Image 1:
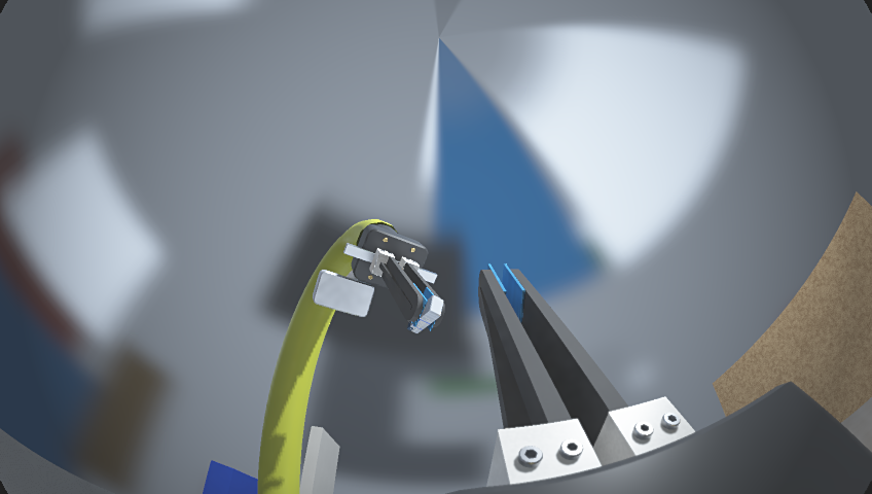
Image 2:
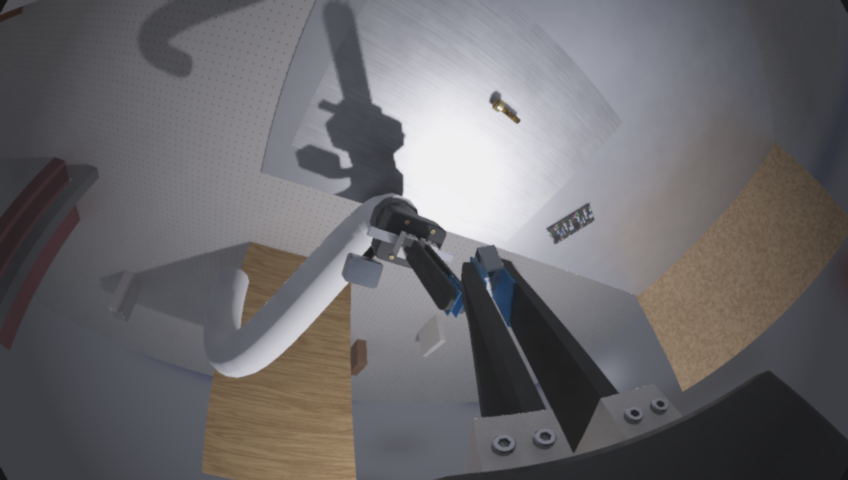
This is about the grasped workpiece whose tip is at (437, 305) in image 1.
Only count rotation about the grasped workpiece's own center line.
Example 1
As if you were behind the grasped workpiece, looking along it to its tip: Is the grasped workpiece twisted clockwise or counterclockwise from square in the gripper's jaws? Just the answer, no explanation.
counterclockwise
